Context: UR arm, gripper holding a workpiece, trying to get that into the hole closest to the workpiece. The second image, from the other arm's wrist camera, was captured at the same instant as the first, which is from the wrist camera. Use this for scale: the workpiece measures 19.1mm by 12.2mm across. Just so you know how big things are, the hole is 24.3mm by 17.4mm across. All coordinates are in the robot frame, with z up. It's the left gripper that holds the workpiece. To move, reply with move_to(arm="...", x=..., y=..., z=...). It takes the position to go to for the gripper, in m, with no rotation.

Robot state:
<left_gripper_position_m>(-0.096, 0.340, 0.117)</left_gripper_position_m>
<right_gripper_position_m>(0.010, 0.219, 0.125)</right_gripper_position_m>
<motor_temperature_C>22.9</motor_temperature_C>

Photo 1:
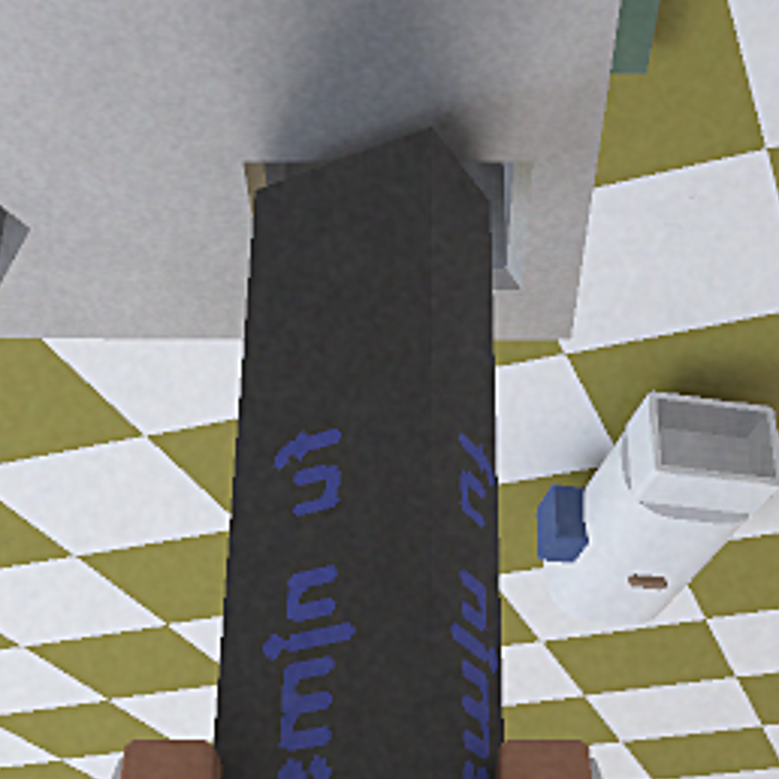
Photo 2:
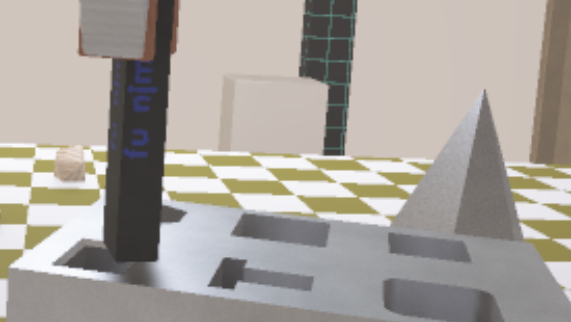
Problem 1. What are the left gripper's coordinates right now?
(-0.096, 0.340, 0.117)
